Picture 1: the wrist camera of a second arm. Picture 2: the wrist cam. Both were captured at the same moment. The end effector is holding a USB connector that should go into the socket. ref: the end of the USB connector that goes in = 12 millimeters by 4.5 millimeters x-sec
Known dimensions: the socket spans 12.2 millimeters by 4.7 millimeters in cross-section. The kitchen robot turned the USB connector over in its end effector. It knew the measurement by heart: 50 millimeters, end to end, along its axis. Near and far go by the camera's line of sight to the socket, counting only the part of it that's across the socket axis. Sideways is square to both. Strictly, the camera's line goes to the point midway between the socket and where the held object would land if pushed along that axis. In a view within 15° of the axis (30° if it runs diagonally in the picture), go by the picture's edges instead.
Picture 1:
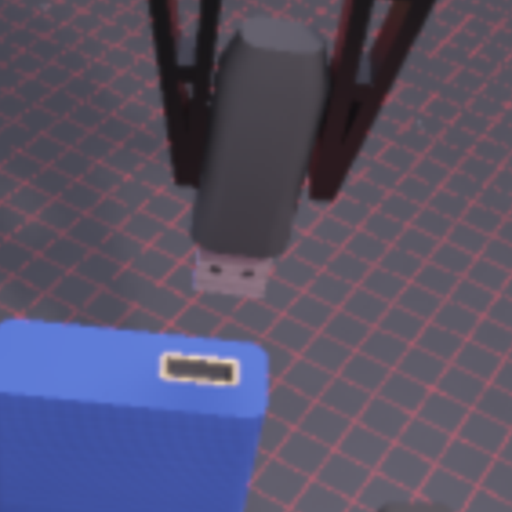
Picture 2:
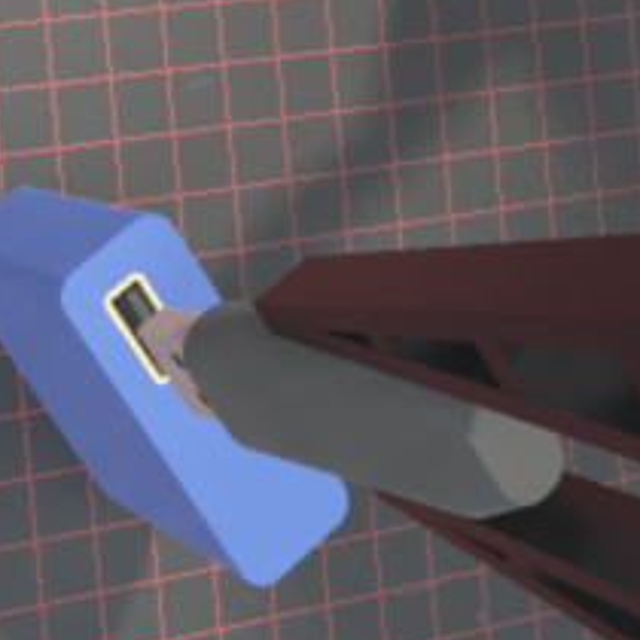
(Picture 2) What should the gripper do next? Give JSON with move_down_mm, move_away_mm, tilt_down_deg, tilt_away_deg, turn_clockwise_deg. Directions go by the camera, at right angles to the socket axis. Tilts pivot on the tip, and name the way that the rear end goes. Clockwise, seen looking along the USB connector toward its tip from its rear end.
{"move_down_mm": -2.3, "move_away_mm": 4.9, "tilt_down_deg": 5, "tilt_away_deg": -1, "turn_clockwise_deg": 0}
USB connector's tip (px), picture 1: [227, 285]
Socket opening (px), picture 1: [199, 369]
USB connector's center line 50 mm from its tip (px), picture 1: [281, 37]
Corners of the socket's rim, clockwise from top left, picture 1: [166, 356], [234, 363], [233, 383], [164, 376]
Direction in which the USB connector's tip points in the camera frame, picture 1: [-0.09, 0.62, 0.78]
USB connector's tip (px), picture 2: [177, 360]
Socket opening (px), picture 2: [148, 328]
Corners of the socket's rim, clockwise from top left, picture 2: [108, 301], [137, 277], [188, 355], [160, 379]
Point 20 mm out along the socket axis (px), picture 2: [237, 360]
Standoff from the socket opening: 0.0166 m
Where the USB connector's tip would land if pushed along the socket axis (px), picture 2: [108, 333]
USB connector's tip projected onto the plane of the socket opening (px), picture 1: [216, 352]
